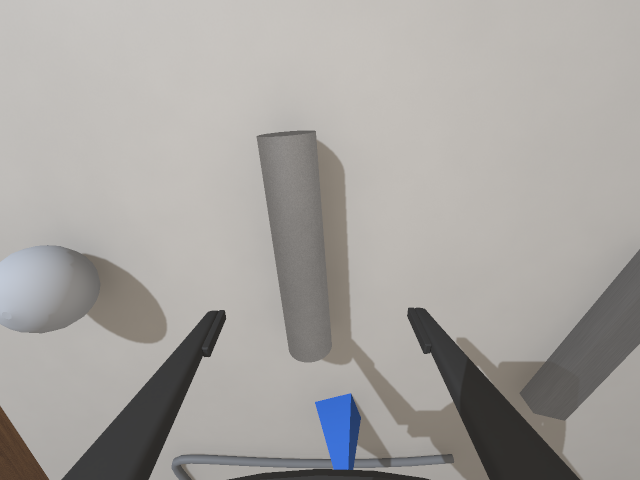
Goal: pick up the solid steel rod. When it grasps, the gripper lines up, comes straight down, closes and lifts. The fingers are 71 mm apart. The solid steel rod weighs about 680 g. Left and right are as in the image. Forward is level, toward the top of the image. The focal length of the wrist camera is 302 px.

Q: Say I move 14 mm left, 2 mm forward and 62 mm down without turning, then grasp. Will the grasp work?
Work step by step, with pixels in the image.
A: Open fingertips: (230, 243) and (353, 242)
Their height above the table: 11 mm
Way in: clear.
The fingers overlap it by 18 mm from their tips.
Width at the pads: 28 mm
Once gripped, the pads press on it about 5° from head-on.
Weight: about 680 g
Center of mass: (300, 256), 7 mm horizontally from the middle of where it's gripped
The pads can hold that.
Answer: Yes
